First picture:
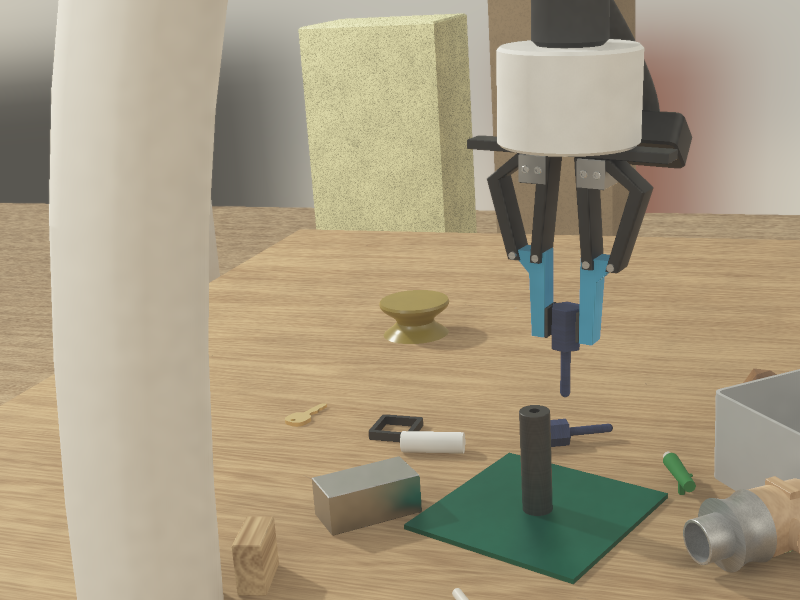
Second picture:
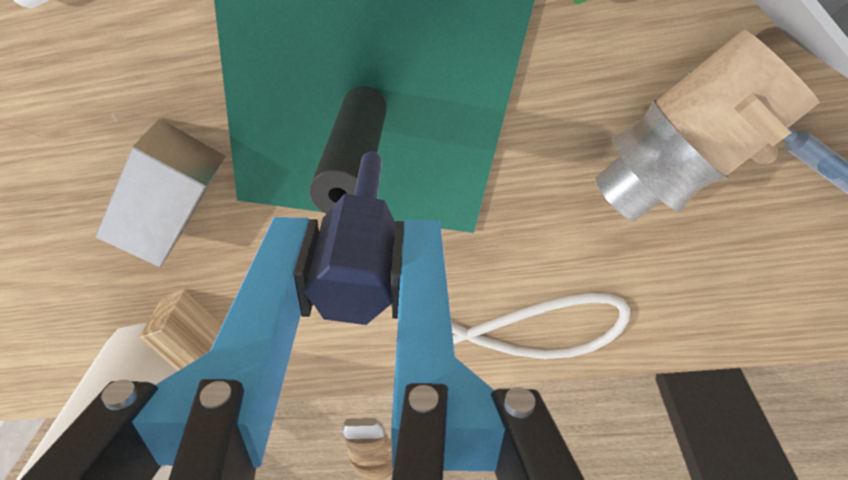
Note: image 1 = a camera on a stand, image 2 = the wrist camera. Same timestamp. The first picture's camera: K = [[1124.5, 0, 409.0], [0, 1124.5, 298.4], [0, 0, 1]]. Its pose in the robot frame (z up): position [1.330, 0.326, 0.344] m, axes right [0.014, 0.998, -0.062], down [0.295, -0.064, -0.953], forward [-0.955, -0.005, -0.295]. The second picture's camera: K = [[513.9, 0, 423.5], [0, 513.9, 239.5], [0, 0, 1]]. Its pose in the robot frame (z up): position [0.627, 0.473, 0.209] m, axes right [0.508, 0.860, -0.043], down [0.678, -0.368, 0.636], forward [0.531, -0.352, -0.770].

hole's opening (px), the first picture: [534, 410]
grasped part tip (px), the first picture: [565, 396]
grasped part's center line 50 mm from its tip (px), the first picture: [566, 320]
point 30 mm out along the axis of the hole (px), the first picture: [533, 364]
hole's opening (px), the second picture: [338, 195]
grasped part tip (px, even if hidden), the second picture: [372, 157]
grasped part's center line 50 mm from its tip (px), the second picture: [353, 269]
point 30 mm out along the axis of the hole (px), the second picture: [319, 255]
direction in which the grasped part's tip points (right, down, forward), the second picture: [0.01, -0.63, 0.77]
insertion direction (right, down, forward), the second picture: [0.04, -0.64, 0.77]
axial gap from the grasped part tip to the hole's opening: 4.3 mm
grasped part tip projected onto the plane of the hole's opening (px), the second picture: [374, 149]
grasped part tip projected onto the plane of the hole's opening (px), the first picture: [565, 403]
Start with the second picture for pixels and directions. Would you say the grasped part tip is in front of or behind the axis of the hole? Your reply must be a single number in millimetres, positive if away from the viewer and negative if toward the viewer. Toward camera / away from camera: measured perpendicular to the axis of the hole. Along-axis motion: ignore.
-20.6
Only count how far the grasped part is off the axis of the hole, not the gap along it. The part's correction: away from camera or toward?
Away from the camera.
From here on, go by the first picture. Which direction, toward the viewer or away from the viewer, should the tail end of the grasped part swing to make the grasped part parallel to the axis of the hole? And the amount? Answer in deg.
away, 1 degree
